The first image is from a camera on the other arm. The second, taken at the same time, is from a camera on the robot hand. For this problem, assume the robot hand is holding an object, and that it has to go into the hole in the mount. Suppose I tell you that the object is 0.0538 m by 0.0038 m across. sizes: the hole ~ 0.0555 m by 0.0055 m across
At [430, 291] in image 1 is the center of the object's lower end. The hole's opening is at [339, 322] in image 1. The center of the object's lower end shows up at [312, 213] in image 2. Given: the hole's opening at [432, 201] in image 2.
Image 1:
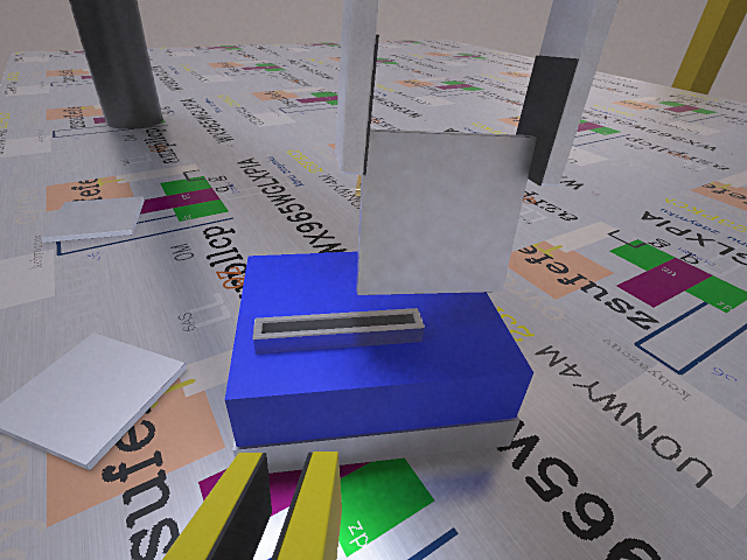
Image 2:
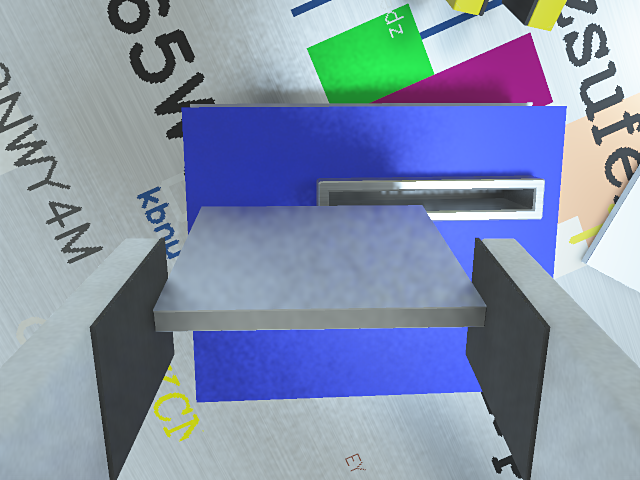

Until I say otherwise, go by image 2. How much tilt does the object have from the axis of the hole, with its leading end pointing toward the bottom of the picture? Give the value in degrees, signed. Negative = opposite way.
-9
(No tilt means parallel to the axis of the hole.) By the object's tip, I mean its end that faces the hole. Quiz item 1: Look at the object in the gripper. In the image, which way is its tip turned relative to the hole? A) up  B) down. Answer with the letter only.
A
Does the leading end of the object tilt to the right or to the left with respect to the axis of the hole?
right
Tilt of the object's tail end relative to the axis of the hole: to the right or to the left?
left
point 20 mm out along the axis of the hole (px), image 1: [339, 277]
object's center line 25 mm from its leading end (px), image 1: [439, 225]
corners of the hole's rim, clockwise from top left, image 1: [262, 322], [412, 312], [415, 322], [261, 332]
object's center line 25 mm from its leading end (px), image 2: [315, 251]
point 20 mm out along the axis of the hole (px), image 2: [454, 213]
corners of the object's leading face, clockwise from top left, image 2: [201, 206], [422, 204], [421, 219], [202, 221]
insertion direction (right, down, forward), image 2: [-0.07, -0.21, 0.98]
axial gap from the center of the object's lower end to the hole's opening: 11.4 mm
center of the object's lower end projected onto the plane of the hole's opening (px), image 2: [309, 205]
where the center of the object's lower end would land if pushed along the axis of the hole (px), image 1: [426, 315]
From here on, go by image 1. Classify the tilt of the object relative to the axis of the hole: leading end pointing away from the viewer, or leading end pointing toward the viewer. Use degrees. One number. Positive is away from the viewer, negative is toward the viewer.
-9
